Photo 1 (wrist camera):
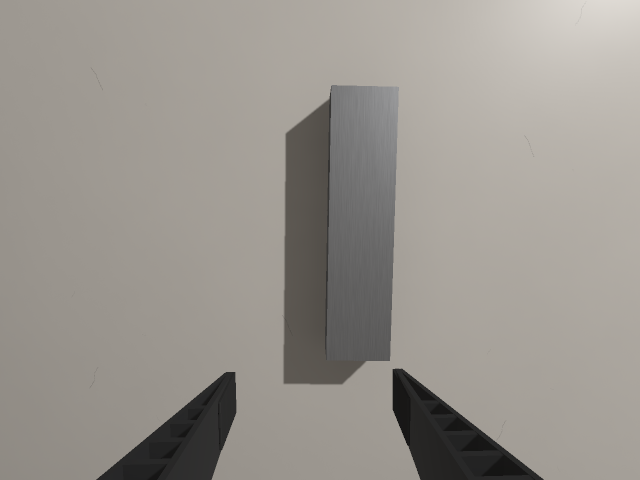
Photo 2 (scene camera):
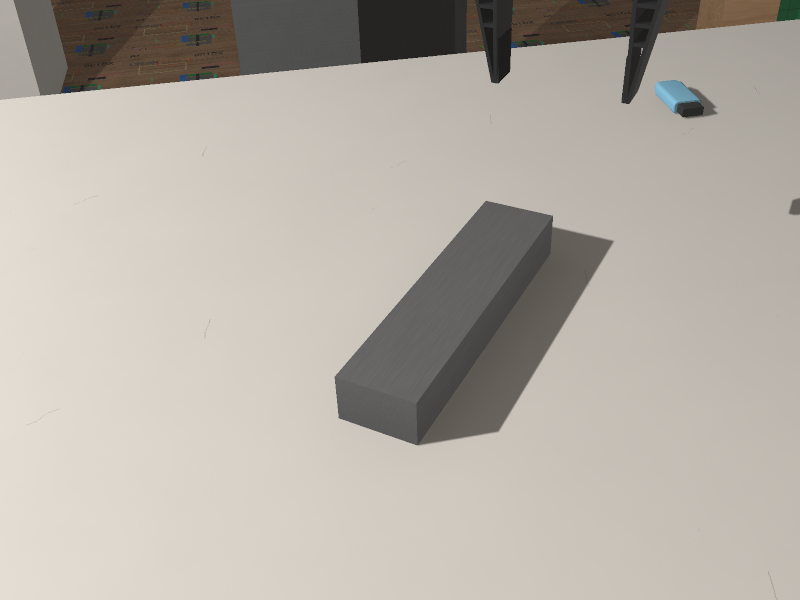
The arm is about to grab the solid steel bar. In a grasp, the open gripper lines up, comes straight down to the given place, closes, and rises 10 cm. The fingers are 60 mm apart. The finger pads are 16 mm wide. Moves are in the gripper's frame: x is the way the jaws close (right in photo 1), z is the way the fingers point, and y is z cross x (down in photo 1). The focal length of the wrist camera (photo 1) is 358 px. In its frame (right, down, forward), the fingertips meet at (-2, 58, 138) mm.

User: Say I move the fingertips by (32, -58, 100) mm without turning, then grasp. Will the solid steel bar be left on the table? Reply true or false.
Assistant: false

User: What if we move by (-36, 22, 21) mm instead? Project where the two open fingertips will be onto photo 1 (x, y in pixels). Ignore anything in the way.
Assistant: (166, 419) and (301, 416)

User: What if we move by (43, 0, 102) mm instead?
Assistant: (332, 314) and (421, 313)

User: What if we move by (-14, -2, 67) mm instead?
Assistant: (236, 331) and (341, 329)

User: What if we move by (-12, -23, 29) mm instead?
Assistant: (222, 312) and (353, 310)
